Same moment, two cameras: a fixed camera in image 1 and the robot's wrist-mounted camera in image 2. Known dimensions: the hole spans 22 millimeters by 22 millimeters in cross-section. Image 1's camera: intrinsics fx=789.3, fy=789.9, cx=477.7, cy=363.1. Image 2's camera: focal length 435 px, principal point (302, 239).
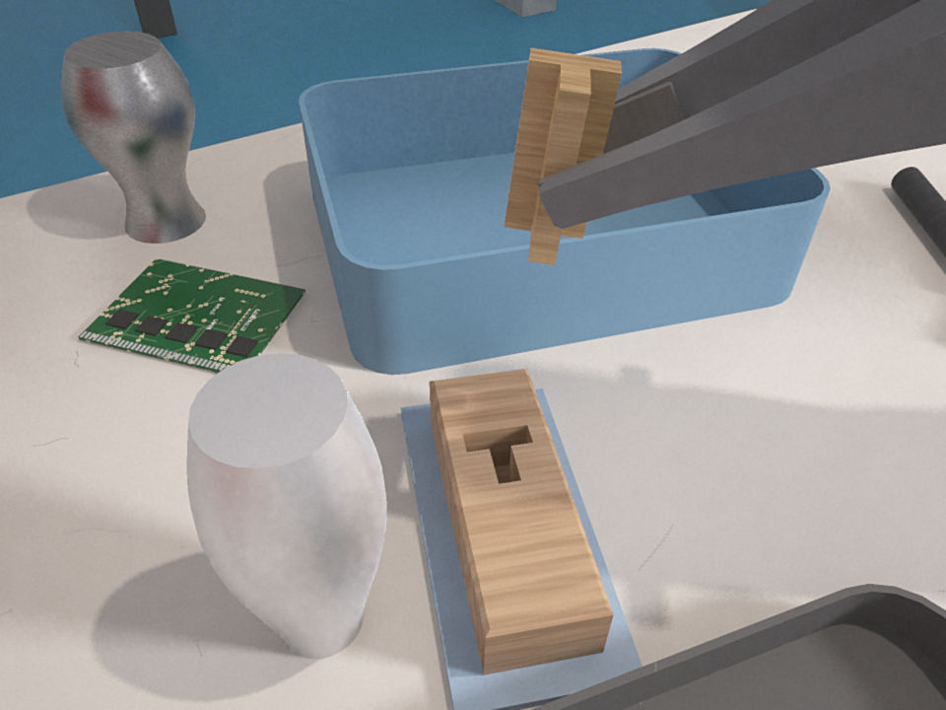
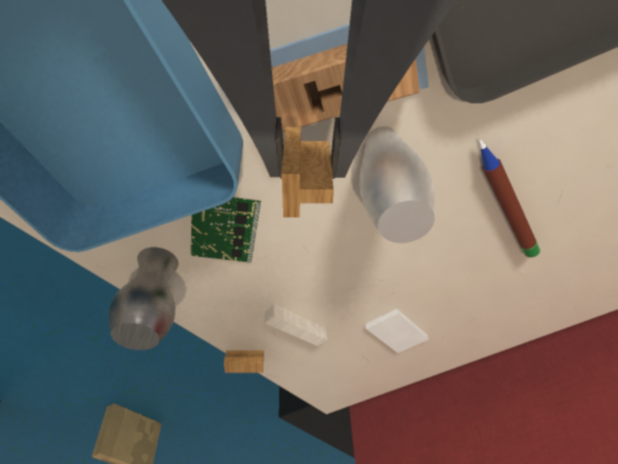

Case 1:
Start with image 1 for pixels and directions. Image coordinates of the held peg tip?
(543, 240)

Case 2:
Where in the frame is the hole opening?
(502, 455)

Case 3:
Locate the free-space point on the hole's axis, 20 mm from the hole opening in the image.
(505, 412)

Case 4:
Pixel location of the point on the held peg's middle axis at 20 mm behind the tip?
(556, 173)

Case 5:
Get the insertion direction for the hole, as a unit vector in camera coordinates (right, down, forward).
[-0.02, 0.72, 0.70]

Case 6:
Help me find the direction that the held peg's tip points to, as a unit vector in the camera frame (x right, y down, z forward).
[-0.11, 0.73, 0.68]

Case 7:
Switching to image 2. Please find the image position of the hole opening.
(324, 94)

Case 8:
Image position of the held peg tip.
(307, 147)

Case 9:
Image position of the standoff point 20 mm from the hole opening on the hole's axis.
(326, 109)

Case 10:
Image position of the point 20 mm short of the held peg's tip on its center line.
(307, 166)

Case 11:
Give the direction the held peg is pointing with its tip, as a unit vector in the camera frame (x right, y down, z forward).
[0.01, -0.62, 0.78]

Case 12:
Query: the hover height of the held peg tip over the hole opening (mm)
74

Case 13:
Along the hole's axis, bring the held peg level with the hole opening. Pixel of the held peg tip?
(303, 84)

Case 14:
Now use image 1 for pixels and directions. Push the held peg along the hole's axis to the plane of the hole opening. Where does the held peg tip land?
(526, 425)

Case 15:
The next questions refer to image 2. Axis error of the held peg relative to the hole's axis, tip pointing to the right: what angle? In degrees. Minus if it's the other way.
+1

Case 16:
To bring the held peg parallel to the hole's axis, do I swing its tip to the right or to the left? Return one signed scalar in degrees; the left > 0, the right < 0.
+1

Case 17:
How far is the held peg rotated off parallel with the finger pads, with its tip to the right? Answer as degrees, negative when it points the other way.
0

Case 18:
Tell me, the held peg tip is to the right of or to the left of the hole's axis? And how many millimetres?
13 mm left

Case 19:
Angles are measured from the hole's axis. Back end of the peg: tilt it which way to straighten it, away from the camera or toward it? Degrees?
Away from the camera, 5°

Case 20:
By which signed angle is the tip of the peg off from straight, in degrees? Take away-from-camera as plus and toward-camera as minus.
+5°

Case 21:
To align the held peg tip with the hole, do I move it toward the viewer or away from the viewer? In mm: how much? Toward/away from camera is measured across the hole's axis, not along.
8 mm away

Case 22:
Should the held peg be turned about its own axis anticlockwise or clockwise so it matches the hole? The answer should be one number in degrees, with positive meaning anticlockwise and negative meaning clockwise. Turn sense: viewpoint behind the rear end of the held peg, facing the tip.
+17

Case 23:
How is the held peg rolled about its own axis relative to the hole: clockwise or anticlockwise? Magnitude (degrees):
17 deg clockwise
